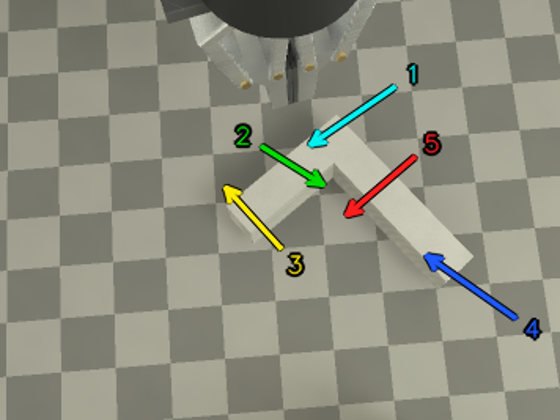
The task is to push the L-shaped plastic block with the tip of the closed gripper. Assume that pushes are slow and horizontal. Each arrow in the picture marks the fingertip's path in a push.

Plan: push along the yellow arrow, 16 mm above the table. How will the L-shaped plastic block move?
It slides, and turns clockwise by about 30° (seen from above).
